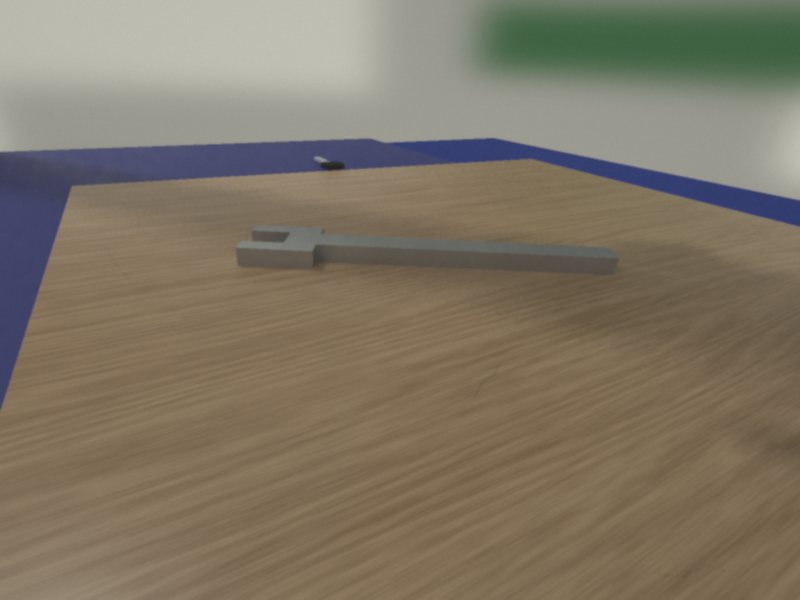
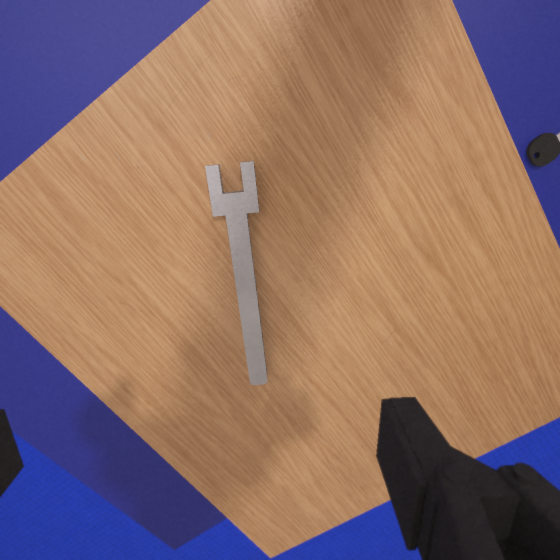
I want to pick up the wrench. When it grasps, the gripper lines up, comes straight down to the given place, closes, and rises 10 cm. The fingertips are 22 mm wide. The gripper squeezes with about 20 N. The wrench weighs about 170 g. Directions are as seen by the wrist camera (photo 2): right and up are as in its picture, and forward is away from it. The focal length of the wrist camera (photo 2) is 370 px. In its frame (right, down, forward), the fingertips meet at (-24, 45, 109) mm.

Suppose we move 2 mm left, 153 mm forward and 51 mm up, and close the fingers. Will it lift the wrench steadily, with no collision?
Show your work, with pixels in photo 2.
Open fingertips: (167, 273) and (318, 270)
Their height above the table: 4 mm
Way in: clear.
The fingers overlap it by 4 mm from their tips.
Width at the pads: 14 mm
Once gripped, the pads press on it head-on.
Weight: about 170 g
Center of mass: (244, 274), 2 mm horizontally from the middle of where it's gripped
The pads can hold that.
Answer: Yes

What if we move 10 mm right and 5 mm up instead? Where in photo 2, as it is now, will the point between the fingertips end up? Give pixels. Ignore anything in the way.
(231, 415)

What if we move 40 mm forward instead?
(220, 391)

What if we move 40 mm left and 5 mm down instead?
(61, 450)

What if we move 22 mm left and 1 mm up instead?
(123, 430)

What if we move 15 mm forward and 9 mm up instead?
(207, 386)

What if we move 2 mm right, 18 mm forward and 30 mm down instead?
(216, 497)

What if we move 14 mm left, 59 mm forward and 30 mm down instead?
(196, 446)
